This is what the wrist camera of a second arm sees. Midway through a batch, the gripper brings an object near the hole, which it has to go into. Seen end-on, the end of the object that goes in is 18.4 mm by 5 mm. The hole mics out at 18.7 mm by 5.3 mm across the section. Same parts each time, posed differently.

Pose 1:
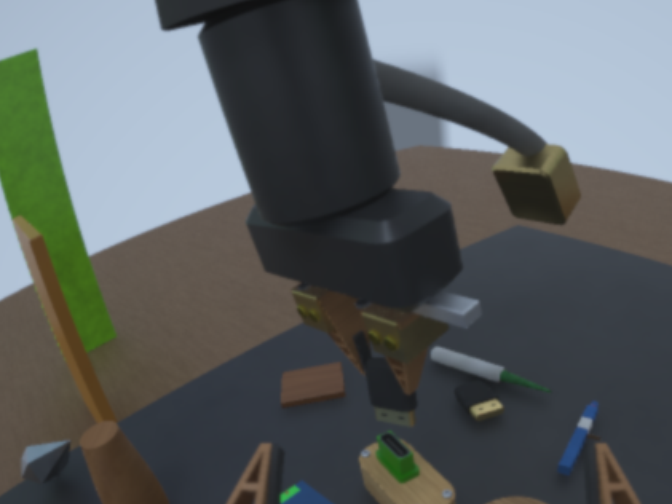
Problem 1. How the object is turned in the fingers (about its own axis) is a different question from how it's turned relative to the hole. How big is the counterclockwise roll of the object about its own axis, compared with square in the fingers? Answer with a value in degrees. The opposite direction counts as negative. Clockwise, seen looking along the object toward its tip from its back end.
21
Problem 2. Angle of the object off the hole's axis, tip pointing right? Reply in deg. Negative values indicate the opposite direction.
0
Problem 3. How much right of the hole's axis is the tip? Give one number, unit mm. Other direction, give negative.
2.3
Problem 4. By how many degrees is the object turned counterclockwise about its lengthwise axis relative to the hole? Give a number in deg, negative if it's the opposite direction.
35
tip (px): (396, 420)

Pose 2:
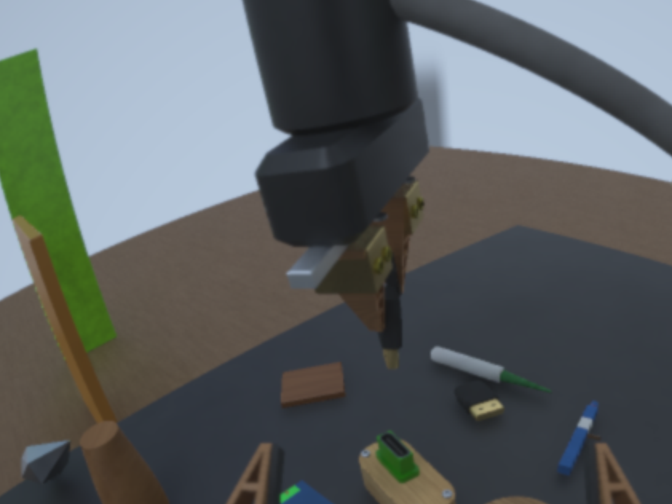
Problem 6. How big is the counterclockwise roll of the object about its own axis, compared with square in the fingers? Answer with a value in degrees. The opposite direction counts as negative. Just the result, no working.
26
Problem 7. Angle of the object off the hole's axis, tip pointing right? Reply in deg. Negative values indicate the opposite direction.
-5
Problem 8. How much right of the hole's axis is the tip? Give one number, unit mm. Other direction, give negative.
3.6
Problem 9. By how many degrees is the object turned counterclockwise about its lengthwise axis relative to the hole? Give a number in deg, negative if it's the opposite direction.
-22
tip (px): (390, 360)

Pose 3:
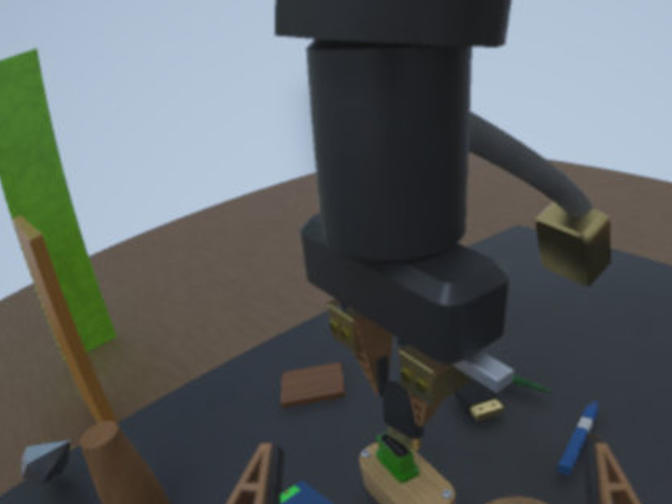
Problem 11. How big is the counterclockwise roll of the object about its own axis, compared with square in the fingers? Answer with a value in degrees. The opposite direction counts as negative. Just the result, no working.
6
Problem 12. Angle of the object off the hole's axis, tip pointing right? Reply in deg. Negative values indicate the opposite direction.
-3
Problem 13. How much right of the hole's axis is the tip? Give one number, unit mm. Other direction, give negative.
4.9
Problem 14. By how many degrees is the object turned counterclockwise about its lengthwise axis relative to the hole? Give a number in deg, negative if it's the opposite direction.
16
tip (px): (404, 440)

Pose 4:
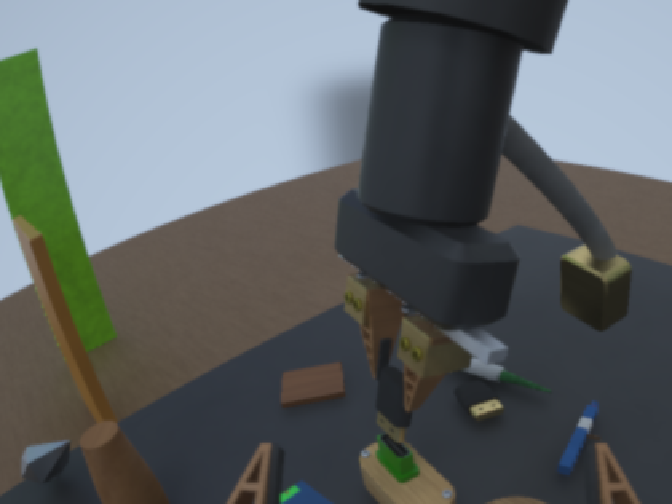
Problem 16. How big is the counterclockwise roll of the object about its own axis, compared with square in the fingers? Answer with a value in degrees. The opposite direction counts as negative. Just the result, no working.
3
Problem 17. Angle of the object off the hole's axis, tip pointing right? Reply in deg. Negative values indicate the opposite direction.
-13
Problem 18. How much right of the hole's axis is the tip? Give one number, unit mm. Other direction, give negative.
-1.0
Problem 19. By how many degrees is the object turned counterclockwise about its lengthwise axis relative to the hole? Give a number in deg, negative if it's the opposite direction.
4
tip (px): (390, 431)

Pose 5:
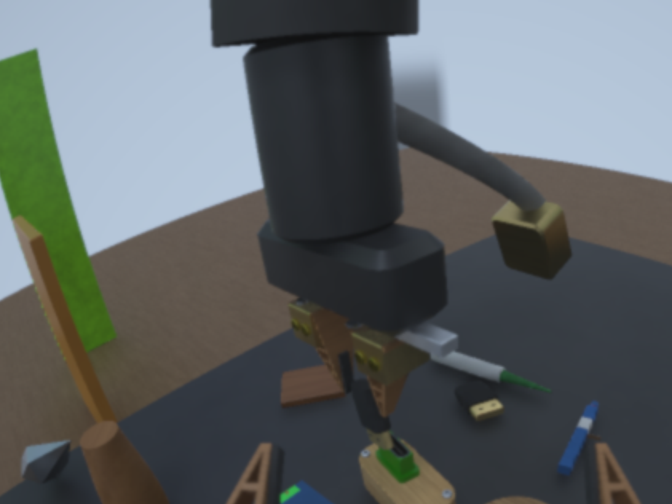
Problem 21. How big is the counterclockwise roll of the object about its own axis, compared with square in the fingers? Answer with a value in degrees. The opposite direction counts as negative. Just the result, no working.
-13
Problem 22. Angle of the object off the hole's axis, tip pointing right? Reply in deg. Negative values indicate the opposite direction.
7
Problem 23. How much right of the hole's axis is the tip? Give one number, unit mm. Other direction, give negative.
-5.8
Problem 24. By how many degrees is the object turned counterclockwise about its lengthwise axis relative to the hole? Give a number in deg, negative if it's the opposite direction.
-1
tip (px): (381, 443)

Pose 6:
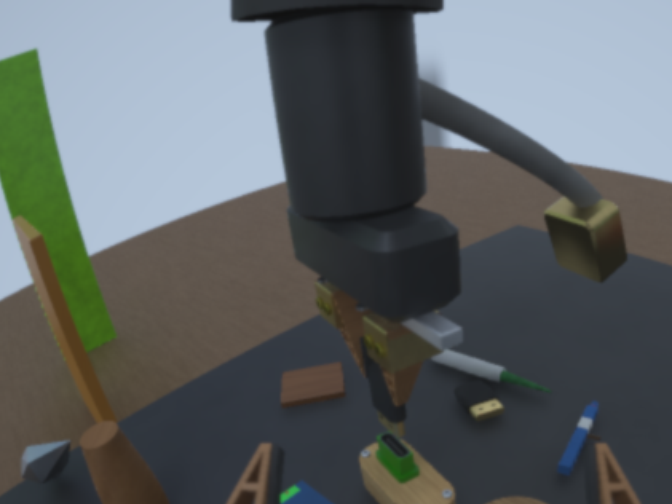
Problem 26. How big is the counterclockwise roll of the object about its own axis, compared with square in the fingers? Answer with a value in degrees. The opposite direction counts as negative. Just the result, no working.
0
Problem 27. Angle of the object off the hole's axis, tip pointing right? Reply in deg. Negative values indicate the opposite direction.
0
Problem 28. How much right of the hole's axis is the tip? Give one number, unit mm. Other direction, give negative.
0.0
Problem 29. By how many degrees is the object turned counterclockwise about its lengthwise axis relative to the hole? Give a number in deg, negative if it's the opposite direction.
0
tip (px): (391, 426)
